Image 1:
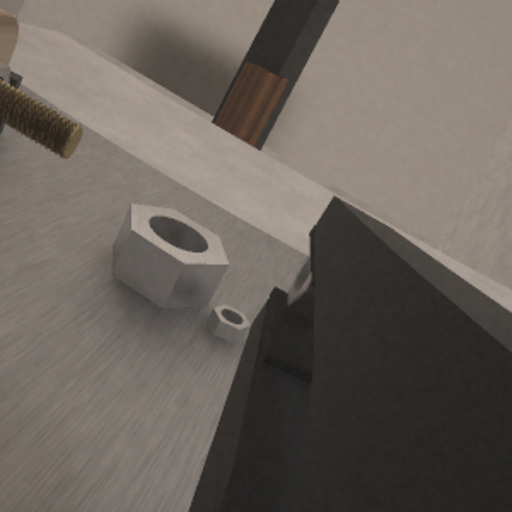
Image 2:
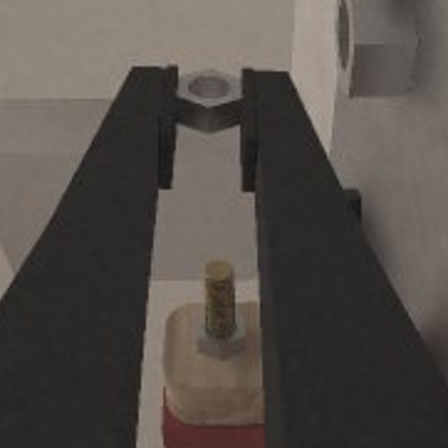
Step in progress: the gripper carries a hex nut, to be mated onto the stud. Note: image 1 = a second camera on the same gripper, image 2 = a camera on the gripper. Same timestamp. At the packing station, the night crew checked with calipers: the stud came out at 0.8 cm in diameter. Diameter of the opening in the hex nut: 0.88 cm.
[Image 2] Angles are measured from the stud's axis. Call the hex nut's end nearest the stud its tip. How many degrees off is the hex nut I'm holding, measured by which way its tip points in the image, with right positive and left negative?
-2.9°
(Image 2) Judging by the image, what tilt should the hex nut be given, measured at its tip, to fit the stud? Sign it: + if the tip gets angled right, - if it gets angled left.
2.9°
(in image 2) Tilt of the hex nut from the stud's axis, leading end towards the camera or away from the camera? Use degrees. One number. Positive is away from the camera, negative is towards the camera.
2.9
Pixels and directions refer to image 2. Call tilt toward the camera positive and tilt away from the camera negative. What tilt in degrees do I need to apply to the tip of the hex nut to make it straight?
+2.9°
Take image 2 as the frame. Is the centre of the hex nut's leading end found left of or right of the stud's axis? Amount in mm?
1.1 mm left
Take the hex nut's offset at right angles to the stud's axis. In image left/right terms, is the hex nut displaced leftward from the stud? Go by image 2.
Yes
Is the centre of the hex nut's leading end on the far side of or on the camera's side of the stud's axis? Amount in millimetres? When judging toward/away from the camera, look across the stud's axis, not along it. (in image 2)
9.1 mm to the camera's side
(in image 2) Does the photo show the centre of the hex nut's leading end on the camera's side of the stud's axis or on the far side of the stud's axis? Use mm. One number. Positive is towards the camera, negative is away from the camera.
9.1
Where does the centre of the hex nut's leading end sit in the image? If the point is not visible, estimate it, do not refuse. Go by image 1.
[304, 273]
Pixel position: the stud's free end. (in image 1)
[74, 143]
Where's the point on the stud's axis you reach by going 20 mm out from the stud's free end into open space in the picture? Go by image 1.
[158, 189]
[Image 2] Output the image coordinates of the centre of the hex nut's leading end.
[208, 114]
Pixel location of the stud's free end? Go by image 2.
[218, 269]
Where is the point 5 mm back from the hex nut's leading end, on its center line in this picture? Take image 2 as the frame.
[209, 94]
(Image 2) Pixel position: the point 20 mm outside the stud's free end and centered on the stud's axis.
[216, 209]
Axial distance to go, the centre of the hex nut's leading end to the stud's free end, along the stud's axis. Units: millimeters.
52.2 mm
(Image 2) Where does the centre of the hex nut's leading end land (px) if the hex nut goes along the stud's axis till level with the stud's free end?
[215, 294]
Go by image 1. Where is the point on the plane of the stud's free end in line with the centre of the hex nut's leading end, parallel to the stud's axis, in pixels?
[58, 147]
